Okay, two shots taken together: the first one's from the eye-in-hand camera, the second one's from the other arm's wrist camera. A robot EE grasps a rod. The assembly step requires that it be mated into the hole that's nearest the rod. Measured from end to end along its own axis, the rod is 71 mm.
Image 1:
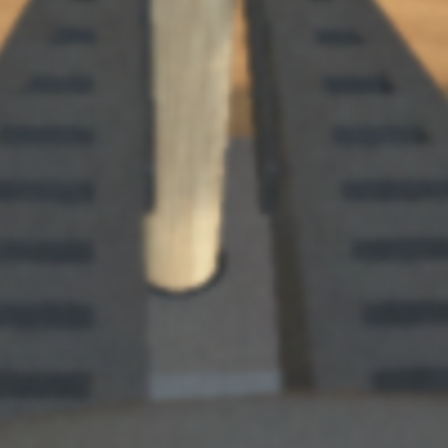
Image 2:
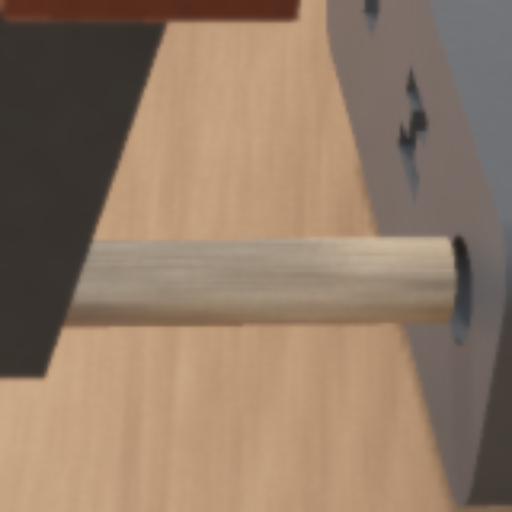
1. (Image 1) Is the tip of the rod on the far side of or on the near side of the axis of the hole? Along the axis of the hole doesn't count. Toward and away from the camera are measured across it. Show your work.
Image 1: tip at [175, 258], hole at [175, 259]
Image 2: tip at [445, 280], hole at [459, 290]
Let g be the gap along the axis, d the offset away from image 1's camera, and s the offset to the right in image 1
s ≈ 0.0 mm
In image 1 it looks 0.0 mm out along the axis: 0.66 g + 0.75 d = 0.0
In image 2 it looks 1.1 mm out along the axis: 0.97 g + 0.16 d + 0.17 s = 1.1
Solving: g = 1.3 mm, d = -1.2 mm
So: Near side
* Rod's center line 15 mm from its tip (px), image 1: [183, 141]
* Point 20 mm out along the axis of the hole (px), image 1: [184, 101]
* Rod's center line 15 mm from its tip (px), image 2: [267, 282]
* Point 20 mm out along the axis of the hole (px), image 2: [221, 292]
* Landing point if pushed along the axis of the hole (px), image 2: [460, 280]
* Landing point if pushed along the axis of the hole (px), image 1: [175, 268]
